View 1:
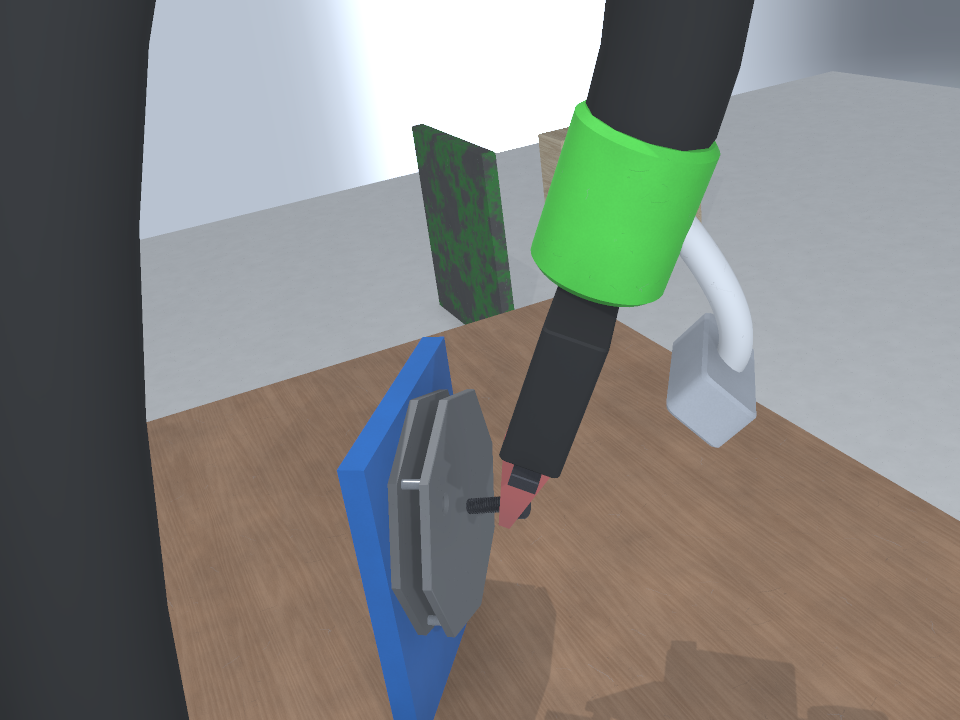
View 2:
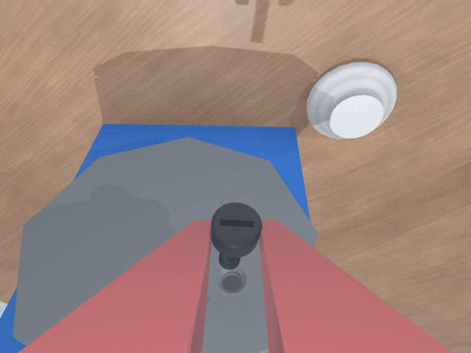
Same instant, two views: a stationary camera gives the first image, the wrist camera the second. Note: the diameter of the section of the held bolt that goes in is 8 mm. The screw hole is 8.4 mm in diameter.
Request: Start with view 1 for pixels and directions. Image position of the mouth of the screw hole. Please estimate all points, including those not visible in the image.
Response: (445, 504)

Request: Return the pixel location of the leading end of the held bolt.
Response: (469, 506)

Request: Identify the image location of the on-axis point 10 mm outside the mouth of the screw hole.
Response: (464, 504)

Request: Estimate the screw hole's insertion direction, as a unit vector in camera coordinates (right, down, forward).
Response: [-0.97, 0.01, 0.26]

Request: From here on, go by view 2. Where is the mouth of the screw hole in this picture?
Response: (231, 279)

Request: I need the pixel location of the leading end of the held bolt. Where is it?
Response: (229, 259)

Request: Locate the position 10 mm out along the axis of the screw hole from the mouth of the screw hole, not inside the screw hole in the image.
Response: (231, 266)

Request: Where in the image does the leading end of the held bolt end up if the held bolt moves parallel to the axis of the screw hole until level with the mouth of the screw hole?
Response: (229, 275)

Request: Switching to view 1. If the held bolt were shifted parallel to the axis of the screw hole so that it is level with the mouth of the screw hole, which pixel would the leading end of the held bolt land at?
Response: (446, 505)

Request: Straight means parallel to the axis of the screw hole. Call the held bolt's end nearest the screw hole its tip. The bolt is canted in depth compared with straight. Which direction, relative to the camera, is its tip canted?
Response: Away from the camera

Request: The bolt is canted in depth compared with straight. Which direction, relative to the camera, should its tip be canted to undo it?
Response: Toward the camera

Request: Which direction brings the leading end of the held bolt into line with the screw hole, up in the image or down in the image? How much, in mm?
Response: up, 0.6 mm

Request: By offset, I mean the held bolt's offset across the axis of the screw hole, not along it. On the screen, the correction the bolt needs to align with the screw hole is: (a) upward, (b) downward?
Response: (a) upward

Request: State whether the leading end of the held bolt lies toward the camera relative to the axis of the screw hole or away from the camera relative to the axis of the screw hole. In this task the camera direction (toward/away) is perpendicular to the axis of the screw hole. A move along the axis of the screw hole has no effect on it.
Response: away

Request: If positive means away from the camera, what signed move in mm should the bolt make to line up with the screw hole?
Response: -1.7 mm

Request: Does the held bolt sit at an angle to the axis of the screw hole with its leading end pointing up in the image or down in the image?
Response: down

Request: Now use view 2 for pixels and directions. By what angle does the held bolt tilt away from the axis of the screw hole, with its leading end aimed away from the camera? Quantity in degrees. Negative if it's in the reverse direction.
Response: 10.5

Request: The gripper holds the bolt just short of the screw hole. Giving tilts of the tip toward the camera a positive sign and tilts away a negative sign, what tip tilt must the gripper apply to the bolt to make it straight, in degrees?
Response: +10.5°
